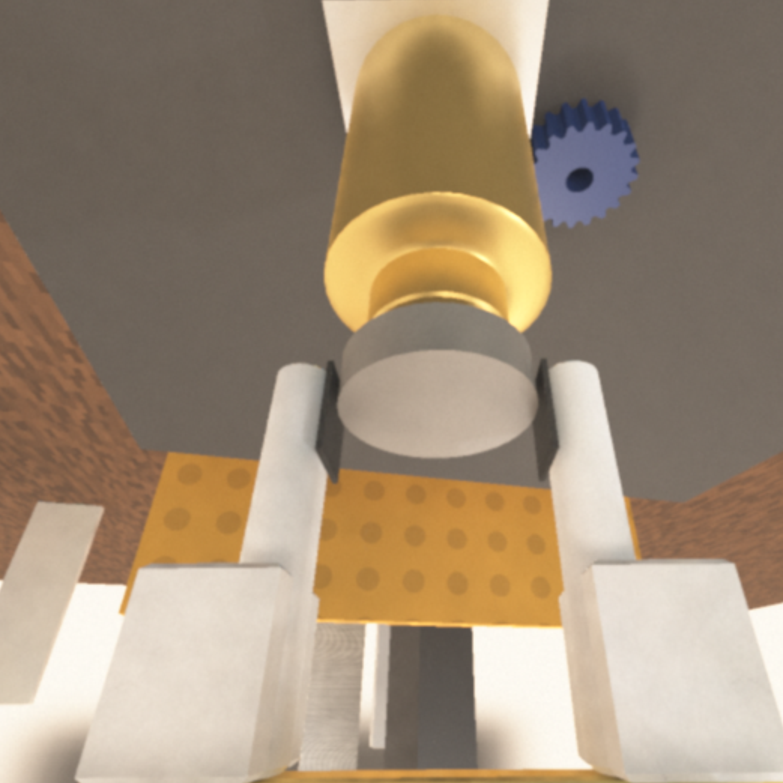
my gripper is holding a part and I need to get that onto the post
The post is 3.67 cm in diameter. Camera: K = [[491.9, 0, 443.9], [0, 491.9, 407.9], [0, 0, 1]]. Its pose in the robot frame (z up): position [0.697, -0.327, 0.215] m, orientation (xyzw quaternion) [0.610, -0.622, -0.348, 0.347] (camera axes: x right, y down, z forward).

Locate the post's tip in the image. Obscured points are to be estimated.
(438, 345)
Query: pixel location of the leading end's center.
(437, 368)
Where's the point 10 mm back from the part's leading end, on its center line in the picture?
(438, 405)
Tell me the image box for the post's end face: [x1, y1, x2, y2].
[368, 296, 507, 383]
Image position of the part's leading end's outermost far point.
(437, 417)
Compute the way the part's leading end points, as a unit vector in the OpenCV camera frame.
[-0.02, -0.84, 0.54]
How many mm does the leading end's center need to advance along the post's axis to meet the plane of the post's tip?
13.5 mm
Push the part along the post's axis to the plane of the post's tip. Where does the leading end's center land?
(437, 322)
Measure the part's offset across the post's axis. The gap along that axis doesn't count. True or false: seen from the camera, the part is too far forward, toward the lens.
True
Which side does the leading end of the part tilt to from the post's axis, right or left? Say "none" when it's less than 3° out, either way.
none
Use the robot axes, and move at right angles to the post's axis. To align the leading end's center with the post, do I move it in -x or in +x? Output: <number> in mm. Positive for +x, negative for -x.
-8.8
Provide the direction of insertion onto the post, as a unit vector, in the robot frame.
[0.00, 0.00, -1.00]
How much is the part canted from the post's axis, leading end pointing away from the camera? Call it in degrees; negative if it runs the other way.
1
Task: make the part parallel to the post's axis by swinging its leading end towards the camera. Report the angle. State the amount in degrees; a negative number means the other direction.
1
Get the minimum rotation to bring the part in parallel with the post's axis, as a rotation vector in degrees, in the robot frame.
[-1, -1, 0]
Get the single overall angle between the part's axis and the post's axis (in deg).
2°
